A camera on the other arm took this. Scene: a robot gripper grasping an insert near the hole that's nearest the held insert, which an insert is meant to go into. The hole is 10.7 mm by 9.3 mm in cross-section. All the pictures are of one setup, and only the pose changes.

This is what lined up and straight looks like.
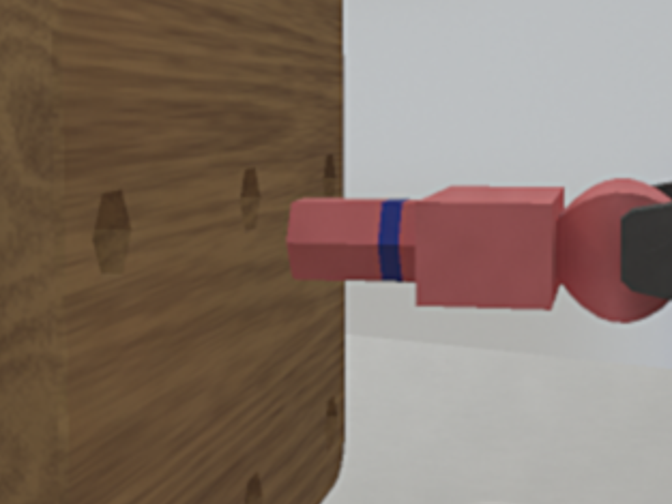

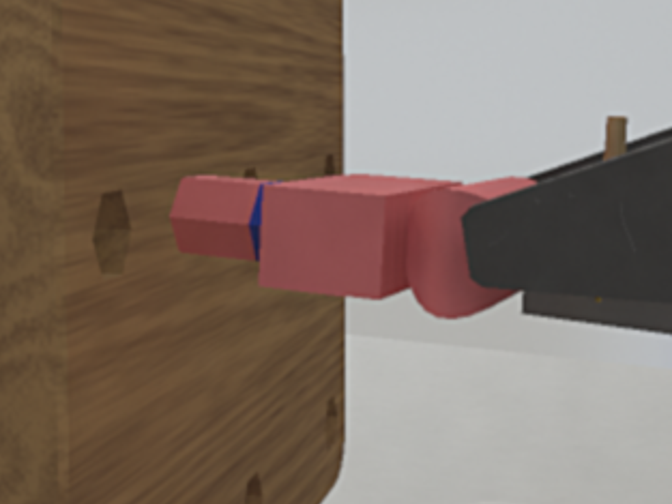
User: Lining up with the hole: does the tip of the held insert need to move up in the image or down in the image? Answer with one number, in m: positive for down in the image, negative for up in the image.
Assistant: 0.0024

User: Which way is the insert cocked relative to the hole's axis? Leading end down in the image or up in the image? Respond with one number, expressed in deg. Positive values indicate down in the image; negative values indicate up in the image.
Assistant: -4

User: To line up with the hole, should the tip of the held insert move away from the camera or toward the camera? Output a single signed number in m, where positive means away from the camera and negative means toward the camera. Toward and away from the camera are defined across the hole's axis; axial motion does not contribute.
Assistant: -0.0022

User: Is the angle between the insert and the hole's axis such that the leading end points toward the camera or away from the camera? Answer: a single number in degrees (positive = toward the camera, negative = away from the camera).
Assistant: -9

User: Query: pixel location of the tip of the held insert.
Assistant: (190, 213)

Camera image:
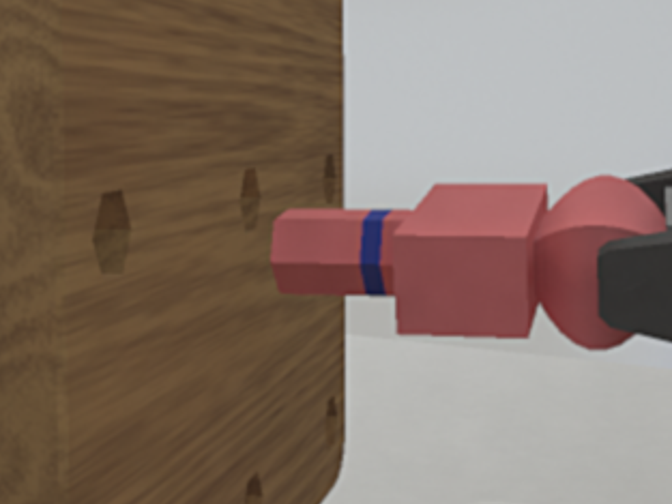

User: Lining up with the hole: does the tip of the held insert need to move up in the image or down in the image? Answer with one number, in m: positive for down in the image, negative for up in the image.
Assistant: -0.0014

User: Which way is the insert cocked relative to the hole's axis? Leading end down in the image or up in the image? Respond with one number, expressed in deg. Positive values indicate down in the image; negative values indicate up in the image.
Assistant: 0

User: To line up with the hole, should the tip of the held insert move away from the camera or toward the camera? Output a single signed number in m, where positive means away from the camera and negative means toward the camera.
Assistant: -0.0014

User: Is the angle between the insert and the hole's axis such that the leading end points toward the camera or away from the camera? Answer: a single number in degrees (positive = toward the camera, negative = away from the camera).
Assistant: -1

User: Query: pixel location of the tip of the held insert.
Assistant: (282, 250)
